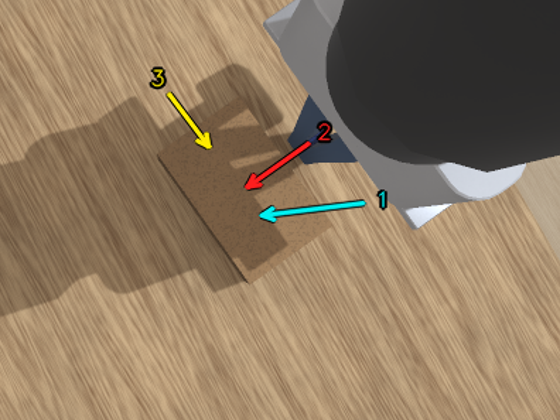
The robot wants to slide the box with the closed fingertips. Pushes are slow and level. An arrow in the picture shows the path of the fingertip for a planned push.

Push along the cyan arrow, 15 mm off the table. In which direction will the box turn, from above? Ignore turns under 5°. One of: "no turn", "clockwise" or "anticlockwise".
clockwise
